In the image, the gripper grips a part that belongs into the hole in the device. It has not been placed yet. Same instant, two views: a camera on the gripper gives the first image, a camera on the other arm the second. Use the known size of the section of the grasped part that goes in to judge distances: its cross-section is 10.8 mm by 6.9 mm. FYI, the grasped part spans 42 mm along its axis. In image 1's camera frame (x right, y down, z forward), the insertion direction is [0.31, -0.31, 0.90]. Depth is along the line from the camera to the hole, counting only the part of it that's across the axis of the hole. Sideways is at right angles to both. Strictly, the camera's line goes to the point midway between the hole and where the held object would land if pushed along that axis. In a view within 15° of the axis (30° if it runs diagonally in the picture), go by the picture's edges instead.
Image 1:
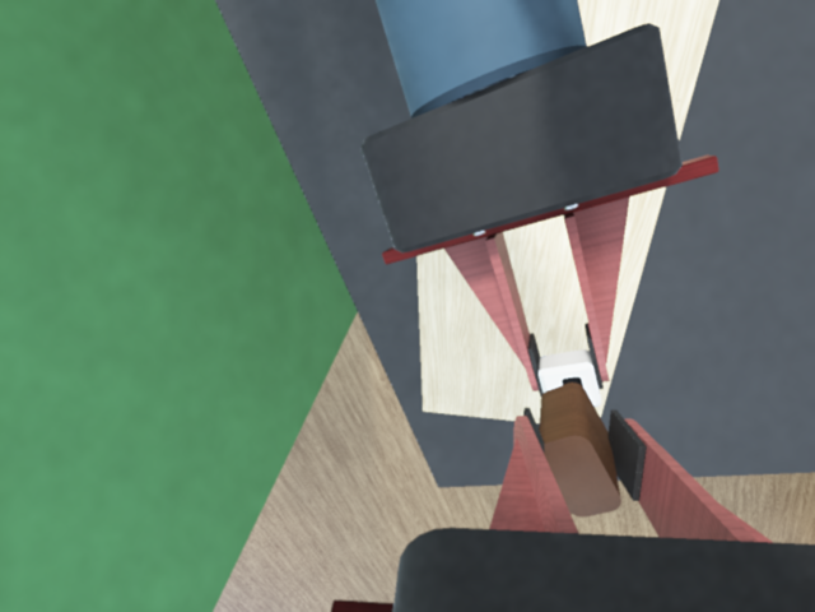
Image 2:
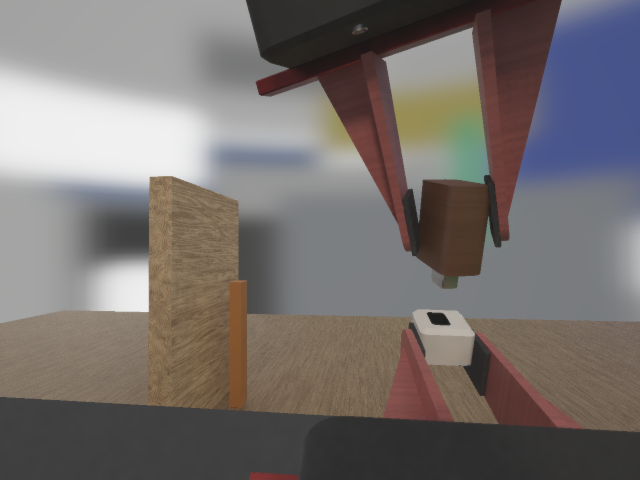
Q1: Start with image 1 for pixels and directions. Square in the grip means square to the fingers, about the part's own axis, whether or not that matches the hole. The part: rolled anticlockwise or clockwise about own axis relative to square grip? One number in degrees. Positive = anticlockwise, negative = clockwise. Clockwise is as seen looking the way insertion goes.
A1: 30.7

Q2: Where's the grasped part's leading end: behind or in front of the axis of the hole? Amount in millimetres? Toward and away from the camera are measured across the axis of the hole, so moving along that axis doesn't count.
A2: in front, 2.1 mm

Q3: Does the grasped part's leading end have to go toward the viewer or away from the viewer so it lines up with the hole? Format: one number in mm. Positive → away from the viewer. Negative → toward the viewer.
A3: 2.1

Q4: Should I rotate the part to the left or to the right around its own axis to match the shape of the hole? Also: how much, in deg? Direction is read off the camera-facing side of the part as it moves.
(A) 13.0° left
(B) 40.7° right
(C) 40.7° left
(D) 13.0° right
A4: D

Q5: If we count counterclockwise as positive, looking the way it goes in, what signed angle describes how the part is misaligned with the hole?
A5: 13.0°
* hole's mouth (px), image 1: (573, 389)
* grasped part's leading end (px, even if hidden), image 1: (574, 406)
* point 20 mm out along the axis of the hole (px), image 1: (575, 414)
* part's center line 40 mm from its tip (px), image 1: (578, 472)
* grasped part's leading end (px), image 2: (443, 284)
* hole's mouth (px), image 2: (438, 318)
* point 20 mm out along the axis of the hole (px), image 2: (442, 275)
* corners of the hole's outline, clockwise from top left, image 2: (425, 312), (443, 312), (451, 325), (432, 324)
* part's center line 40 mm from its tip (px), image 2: (454, 188)
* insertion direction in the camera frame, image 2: [-0.01, 0.97, 0.26]
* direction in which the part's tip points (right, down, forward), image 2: [-0.01, 0.97, 0.26]
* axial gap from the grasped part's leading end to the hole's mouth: 17.1 mm
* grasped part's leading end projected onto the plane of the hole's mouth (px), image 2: (439, 320)
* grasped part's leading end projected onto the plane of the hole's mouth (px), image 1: (572, 385)

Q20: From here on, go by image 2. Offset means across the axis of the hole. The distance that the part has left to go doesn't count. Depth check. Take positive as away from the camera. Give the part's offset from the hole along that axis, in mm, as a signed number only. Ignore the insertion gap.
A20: -2.0

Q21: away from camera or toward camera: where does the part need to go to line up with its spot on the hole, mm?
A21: away from camera, 2.0 mm
